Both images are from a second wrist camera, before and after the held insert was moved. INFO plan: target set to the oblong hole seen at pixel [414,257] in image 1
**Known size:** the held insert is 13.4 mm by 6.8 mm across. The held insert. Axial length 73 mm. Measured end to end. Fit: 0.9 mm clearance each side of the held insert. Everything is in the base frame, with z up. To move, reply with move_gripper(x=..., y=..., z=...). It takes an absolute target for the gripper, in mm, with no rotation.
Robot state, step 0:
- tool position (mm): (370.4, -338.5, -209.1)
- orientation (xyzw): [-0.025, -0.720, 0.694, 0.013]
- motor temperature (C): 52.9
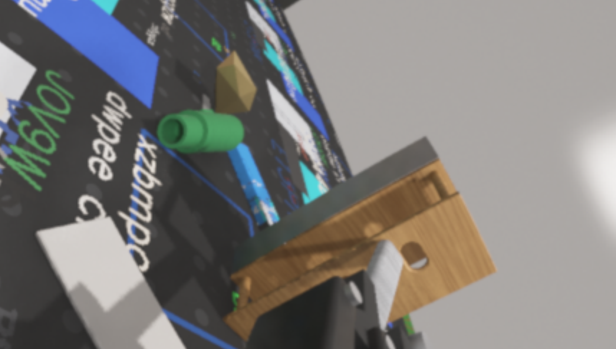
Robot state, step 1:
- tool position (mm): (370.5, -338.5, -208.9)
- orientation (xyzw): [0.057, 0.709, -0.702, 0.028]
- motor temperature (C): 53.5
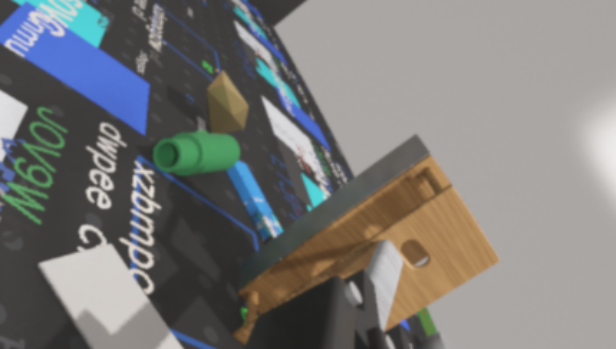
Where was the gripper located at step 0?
(370.4, -338.5, -209.1)
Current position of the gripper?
(370.5, -338.5, -208.9)
